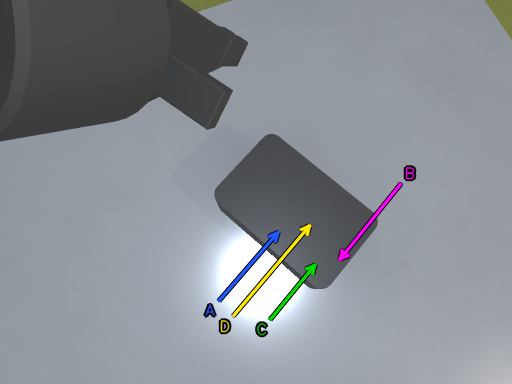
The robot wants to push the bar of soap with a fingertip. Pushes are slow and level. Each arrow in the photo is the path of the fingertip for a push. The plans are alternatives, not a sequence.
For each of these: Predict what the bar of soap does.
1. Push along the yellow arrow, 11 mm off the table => It slides, and turns counterclockwise by about 20° (seen from above).
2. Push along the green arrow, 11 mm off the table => It slides, and turns counterclockwise by about 15° (seen from above).
